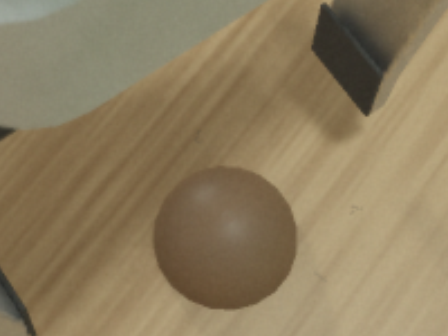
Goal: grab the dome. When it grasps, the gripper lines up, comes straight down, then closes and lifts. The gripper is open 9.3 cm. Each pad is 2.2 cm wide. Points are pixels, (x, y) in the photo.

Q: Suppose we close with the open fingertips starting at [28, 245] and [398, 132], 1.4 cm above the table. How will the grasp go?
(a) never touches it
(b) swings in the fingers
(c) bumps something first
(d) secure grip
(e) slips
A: e
